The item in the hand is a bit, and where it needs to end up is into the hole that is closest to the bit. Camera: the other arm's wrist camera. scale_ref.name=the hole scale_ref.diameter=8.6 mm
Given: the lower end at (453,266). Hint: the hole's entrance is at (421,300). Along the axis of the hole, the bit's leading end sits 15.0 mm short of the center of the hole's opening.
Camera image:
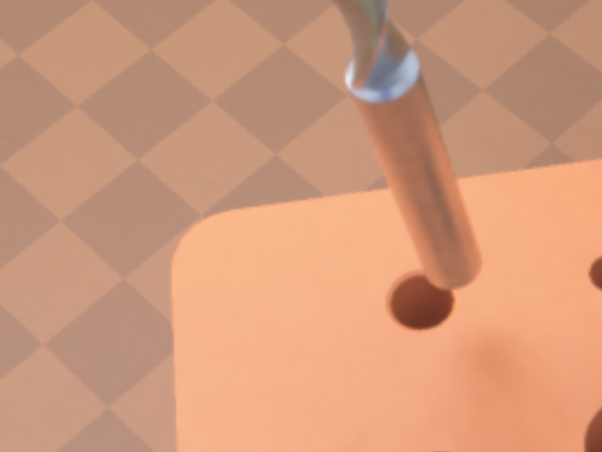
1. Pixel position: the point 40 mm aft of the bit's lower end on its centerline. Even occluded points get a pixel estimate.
(379,64)

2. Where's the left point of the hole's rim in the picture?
(390,307)

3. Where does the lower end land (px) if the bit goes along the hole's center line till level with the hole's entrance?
(467,326)

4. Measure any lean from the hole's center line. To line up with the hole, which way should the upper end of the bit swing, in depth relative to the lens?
Away from the lens

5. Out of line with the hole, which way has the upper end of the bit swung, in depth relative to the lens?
Toward the lens

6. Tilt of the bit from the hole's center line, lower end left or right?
Right

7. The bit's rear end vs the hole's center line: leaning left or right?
Left

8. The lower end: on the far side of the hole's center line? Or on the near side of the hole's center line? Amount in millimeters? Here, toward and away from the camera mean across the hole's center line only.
Near side, 5.6 mm

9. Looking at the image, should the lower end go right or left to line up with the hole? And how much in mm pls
Left, 5.0 mm

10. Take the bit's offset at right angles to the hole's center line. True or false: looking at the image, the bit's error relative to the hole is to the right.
True
